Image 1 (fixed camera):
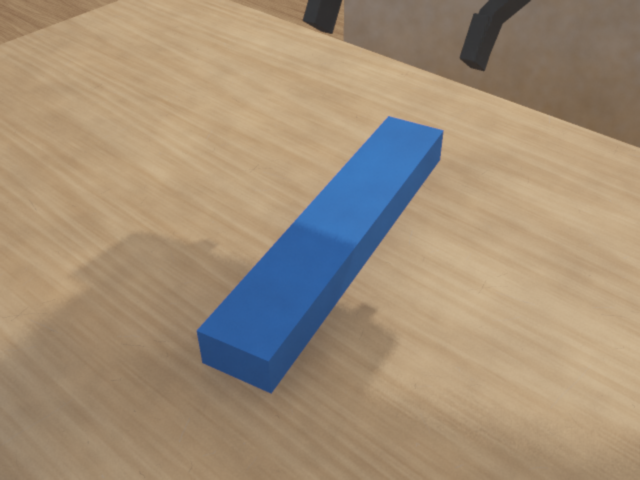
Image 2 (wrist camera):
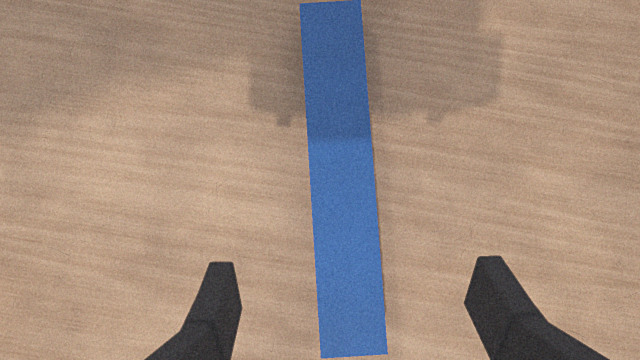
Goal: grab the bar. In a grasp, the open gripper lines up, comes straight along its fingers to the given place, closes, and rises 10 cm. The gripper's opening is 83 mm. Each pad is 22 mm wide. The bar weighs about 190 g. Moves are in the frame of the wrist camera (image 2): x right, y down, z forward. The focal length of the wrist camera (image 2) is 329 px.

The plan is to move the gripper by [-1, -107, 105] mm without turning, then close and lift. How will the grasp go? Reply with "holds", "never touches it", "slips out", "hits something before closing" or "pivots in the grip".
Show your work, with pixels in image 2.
Open fingertips: [275, 78] and [398, 75]
Their height above the table: 9 mm
Way in: clear.
The fingers overlap it by 25 mm from their tips.
Width at the pads: 39 mm
Once gripped, the pads press on it head-on.
Weight: about 190 g
Center of mass: [340, 173]
The pads can hold that.
Answer: holds
